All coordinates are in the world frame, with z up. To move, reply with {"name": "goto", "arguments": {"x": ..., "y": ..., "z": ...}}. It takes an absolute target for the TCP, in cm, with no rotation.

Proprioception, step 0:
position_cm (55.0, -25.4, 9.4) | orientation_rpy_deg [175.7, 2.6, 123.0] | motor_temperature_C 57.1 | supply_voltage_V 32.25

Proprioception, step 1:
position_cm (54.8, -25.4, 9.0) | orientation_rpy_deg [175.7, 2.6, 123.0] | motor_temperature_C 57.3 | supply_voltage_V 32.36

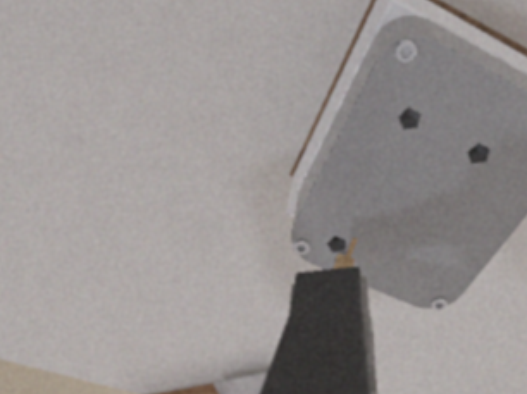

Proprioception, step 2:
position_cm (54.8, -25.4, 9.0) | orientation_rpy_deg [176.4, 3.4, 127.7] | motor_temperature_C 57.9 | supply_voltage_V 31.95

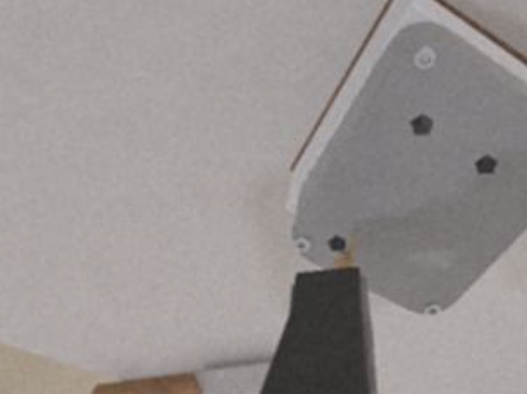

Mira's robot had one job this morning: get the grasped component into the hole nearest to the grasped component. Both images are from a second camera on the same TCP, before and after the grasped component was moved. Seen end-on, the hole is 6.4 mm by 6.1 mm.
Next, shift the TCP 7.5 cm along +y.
{"name": "goto", "arguments": {"x": 54.8, "y": -17.9, "z": 9.0}}
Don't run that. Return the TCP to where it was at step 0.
{"name": "goto", "arguments": {"x": 55.0, "y": -25.4, "z": 9.4}}
